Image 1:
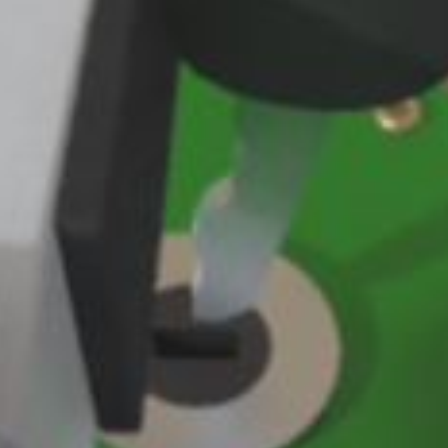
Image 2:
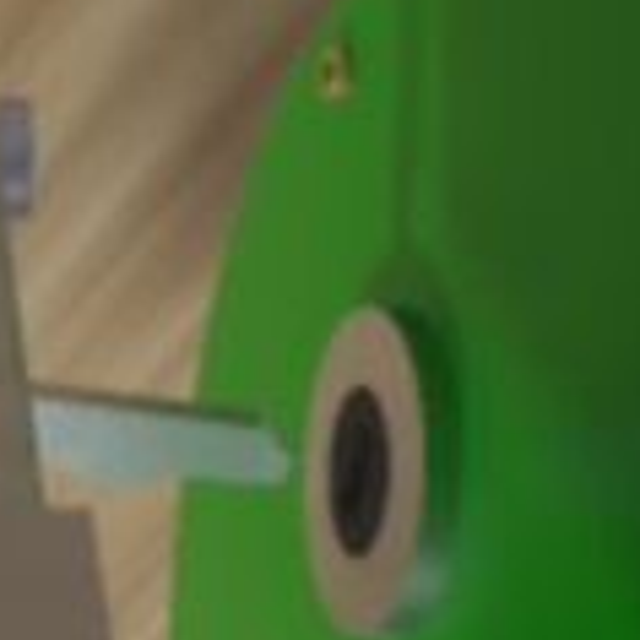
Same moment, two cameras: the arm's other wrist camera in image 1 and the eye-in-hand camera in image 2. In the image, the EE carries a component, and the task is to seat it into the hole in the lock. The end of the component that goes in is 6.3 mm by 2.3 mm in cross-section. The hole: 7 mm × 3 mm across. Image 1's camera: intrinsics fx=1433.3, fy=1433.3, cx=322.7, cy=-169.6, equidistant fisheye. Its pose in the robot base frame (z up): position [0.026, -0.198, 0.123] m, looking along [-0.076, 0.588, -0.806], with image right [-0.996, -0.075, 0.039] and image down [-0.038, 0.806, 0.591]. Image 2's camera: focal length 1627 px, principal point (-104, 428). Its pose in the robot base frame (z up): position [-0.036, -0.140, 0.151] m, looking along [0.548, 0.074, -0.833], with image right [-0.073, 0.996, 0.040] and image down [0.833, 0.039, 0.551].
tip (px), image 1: (206, 307)
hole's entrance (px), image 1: (195, 344)
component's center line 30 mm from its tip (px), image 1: (292, 74)
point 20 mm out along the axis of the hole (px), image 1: (197, 189)
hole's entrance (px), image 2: (357, 471)
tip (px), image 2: (281, 461)
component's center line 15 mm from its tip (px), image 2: (79, 435)
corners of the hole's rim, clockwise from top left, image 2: (363, 418), (375, 442), (352, 524), (341, 499)
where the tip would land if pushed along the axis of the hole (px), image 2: (360, 464)
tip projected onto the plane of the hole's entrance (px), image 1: (205, 346)

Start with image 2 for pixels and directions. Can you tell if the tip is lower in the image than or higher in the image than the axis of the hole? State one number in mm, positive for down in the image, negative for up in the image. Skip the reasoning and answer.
-0.5

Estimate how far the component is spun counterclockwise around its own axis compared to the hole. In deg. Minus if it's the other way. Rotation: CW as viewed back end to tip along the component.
-2

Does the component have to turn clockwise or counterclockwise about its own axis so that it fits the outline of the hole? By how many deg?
counterclockwise, 2 degrees

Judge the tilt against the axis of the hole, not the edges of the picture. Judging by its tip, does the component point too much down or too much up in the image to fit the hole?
down

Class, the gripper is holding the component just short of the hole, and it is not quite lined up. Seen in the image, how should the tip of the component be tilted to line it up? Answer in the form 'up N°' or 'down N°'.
up 5°

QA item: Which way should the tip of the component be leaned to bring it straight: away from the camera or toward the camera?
The tip should be leaned 10° toward the camera.

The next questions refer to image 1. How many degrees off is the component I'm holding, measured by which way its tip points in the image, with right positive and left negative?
-10°

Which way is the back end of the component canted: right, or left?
It's canted right.
